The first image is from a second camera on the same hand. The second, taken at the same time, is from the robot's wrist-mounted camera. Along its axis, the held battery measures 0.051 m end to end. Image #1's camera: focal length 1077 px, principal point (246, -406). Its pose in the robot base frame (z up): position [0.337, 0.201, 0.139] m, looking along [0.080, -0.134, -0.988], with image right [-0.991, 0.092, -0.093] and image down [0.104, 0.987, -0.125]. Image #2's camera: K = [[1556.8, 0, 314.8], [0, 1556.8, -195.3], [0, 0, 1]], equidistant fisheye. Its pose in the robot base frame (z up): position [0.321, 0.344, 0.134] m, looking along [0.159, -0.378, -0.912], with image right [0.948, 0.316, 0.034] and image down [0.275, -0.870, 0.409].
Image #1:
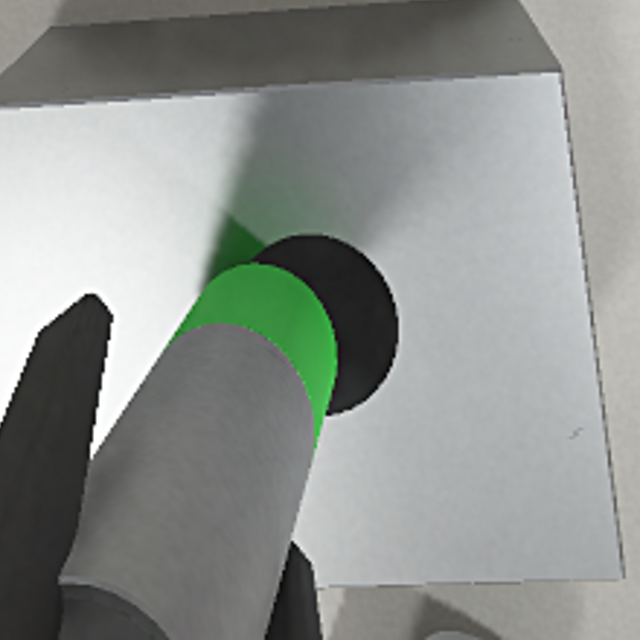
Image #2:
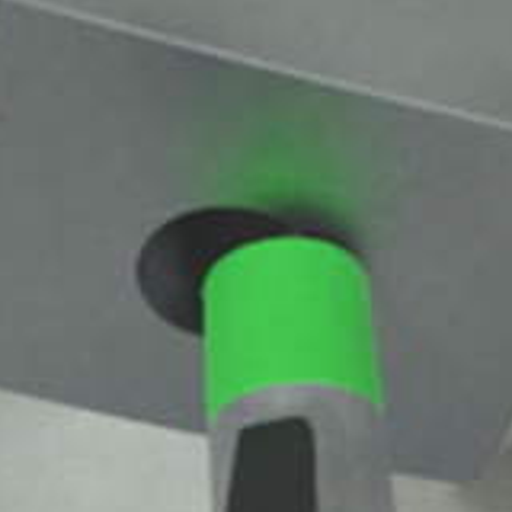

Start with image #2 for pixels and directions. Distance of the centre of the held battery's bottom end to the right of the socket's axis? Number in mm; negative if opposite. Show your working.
Leading end at (285, 287), socket at (226, 275)
Gap along the axis ≈ 1.3 mm
Pushed straight in, it lands at (285, 277)
Its miss has a component of 58.8 px right
Scale that way ≈ 11.39 px/mm
Offset = 58.8 / 11.39 = 5.2 mm
Final answer: 5.2
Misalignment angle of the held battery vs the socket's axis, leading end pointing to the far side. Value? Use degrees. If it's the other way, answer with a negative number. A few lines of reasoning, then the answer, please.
If it were straight, the held battery would be seen about 42° from end-on
It's seen about 52° from end-on
Its back end leans 52 - 42 = 10° to the far side, so its leading end points to the near side
Final answer: -10
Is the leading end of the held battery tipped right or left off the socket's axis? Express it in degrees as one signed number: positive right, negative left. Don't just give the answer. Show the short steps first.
Leading end at (285, 287)
10 mm back along its center line: (292, 379)
If it were straight, that would be at (287, 366)
The difference has a component of 4.9 px right
At about 12.12 px/mm, that's 4.9 / 12.12 = 0.4 mm
Its back end leans asin(0.4 / 10) = 2° that way, so its leading end points left
Final answer: -2
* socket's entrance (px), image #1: (313, 324)
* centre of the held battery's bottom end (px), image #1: (260, 349)
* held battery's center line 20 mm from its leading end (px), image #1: (212, 455)
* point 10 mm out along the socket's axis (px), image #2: (224, 353)
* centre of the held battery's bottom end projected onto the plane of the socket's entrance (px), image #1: (261, 341)
